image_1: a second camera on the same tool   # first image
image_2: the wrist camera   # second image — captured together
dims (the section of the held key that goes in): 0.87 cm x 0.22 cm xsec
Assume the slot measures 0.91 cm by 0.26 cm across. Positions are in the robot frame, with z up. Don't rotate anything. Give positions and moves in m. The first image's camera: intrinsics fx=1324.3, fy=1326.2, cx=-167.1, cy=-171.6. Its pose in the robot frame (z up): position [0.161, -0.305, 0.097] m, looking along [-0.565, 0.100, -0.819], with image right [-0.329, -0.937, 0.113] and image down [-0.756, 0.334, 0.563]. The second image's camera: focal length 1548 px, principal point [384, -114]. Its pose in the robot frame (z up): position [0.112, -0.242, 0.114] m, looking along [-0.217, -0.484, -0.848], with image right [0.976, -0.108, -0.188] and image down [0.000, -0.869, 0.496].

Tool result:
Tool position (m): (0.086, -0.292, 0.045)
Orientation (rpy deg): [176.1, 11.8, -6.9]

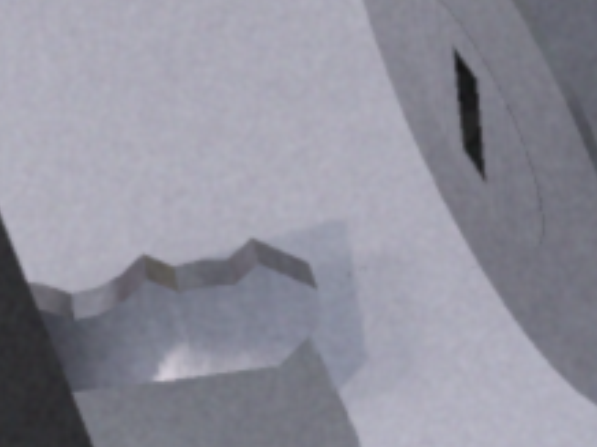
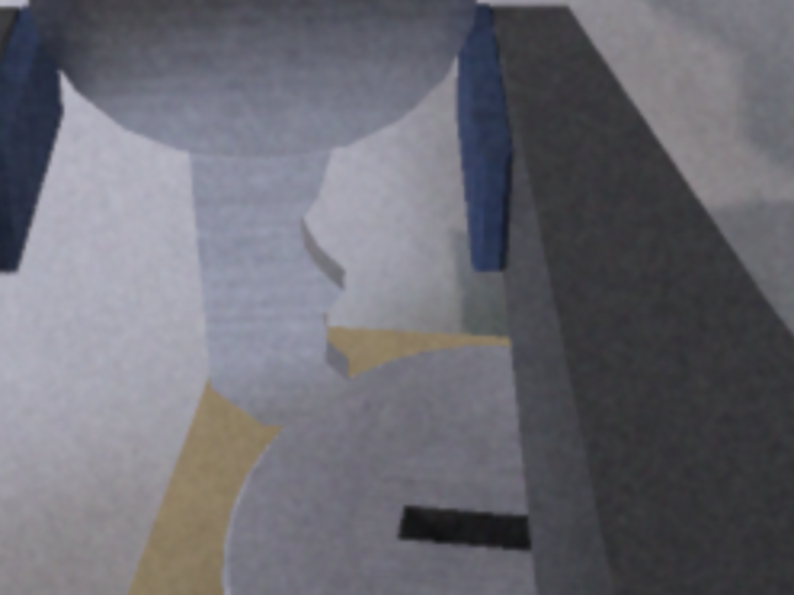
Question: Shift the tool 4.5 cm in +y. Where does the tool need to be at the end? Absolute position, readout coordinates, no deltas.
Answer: (0.086, -0.247, 0.045)

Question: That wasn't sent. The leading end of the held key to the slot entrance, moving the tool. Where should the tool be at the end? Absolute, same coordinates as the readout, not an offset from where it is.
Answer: (0.096, -0.302, 0.044)
